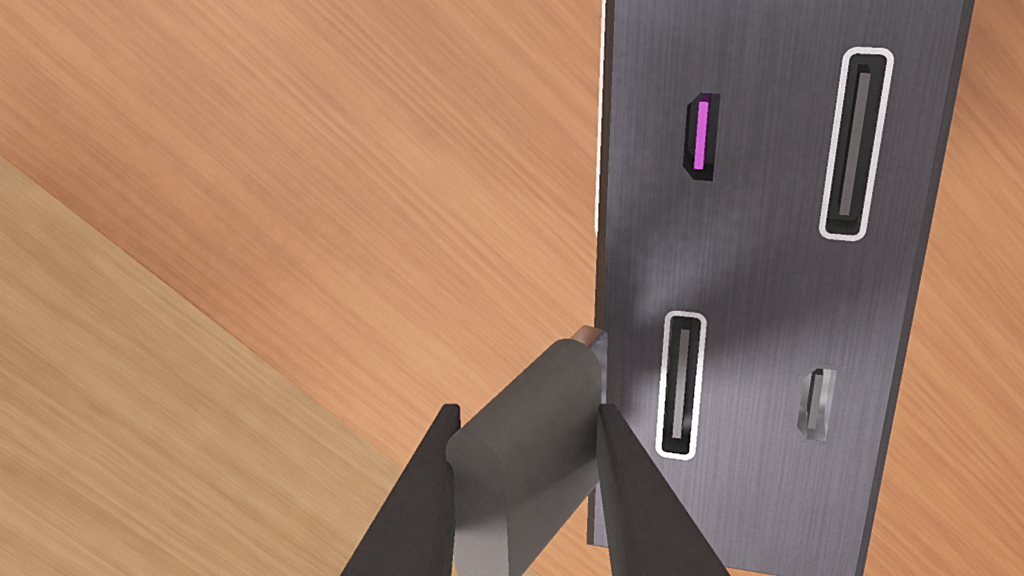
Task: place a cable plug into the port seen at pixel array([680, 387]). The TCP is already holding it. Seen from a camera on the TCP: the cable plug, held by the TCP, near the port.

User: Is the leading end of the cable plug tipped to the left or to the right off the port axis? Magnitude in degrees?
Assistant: right, 17°
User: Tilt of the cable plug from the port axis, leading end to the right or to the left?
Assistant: right
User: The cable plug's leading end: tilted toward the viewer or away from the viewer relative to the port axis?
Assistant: toward
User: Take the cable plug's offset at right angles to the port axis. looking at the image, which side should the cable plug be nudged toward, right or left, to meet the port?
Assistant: right
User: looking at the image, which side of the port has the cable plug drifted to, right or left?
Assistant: left
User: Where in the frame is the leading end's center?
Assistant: [594, 395]
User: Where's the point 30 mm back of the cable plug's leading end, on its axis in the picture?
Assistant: [504, 491]
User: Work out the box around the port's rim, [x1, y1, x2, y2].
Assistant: [660, 314, 701, 456]
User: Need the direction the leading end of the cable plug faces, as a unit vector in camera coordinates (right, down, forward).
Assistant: [0.53, -0.42, 0.74]
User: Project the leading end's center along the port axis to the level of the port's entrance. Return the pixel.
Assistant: [601, 374]
